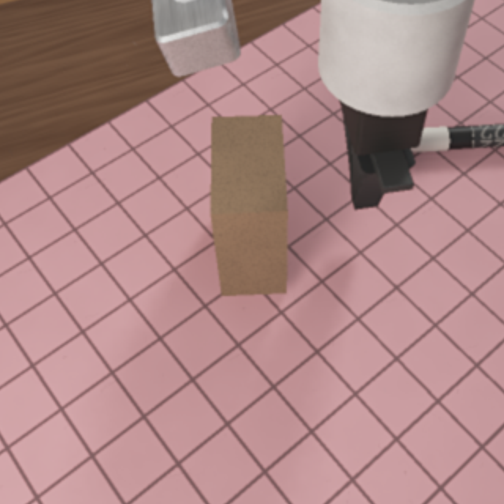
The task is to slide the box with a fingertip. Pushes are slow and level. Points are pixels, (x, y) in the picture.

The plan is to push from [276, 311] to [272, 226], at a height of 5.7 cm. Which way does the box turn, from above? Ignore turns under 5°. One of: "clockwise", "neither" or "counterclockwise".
counterclockwise
